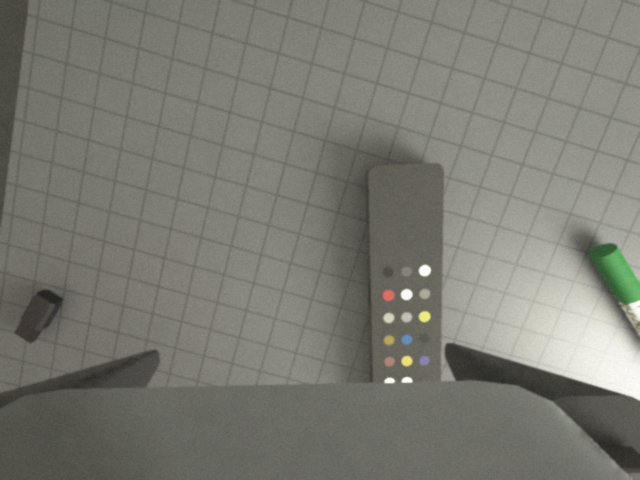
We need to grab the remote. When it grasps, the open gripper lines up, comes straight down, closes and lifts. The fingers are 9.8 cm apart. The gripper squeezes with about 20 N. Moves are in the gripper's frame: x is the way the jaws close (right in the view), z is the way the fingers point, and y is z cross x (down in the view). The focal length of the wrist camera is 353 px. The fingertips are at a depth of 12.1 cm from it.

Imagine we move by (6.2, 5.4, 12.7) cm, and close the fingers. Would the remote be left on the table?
No.

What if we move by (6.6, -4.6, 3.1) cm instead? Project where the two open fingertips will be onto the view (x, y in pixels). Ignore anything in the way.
(342, 210) and (588, 203)

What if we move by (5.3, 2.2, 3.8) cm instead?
(318, 356) and (533, 351)

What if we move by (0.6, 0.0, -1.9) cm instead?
(149, 388) and (486, 381)

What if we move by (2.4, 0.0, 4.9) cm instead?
(256, 304) and (461, 298)
